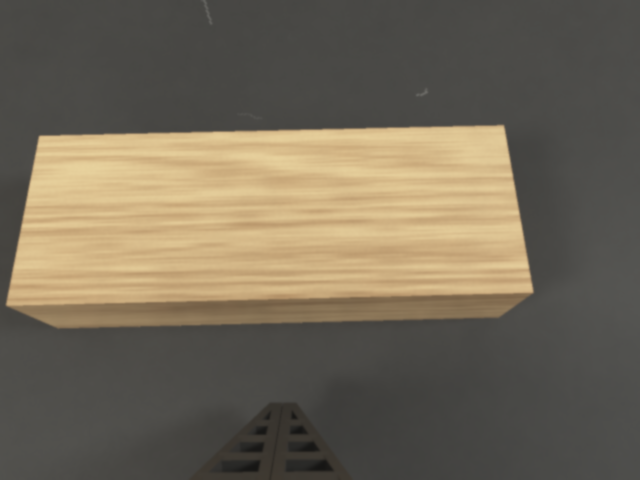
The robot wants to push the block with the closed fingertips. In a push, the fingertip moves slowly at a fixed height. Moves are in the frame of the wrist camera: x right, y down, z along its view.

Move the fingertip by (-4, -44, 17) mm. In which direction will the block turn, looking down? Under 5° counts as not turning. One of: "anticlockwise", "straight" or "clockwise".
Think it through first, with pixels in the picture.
The push goes from (283, 416) to (273, 246).
In the picture, it goes mostly up.
The center of mass is at (275, 229).
The push's line passes through the center of mass.
Pushing up, through the center of mass, slides it with almost no turn.
Answer: straight
